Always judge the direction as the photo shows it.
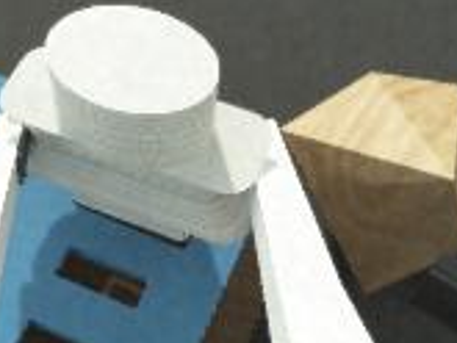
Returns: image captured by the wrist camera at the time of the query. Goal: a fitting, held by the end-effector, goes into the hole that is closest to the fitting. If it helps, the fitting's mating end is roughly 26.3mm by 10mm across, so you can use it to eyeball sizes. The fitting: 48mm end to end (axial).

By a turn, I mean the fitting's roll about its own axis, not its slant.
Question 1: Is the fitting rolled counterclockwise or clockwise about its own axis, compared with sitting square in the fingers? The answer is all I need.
Clockwise
